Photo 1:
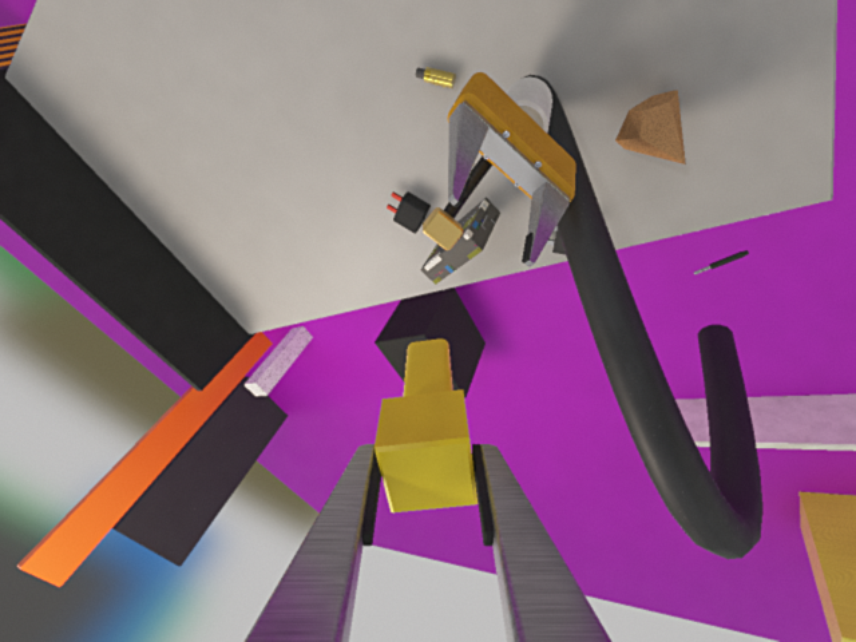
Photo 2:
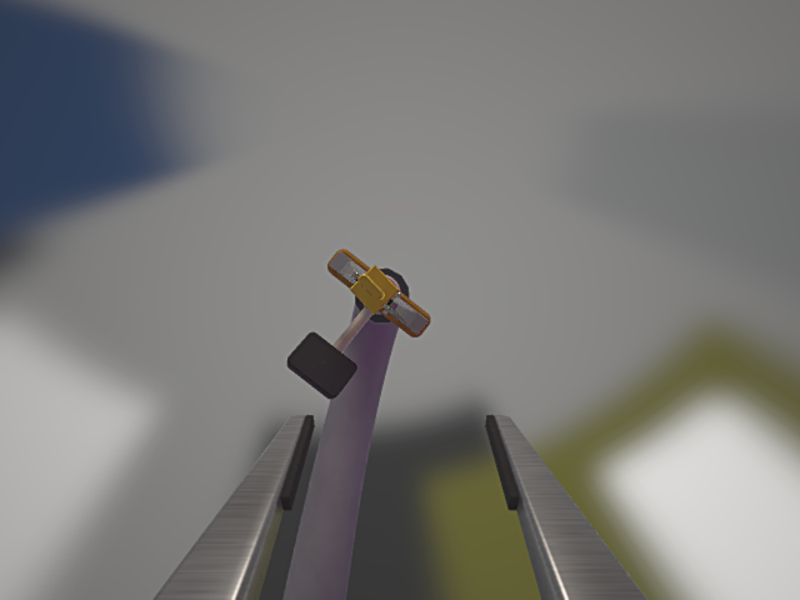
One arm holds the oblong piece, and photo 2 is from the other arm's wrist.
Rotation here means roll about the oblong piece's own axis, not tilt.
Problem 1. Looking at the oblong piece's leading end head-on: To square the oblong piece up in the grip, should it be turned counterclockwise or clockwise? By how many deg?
Counterclockwise, 8.0°
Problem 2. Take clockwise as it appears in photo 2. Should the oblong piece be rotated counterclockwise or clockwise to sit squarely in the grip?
Counterclockwise
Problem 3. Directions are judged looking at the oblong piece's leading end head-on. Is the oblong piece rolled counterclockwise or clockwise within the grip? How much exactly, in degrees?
Clockwise, 8.0°
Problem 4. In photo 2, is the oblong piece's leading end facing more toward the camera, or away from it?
Toward
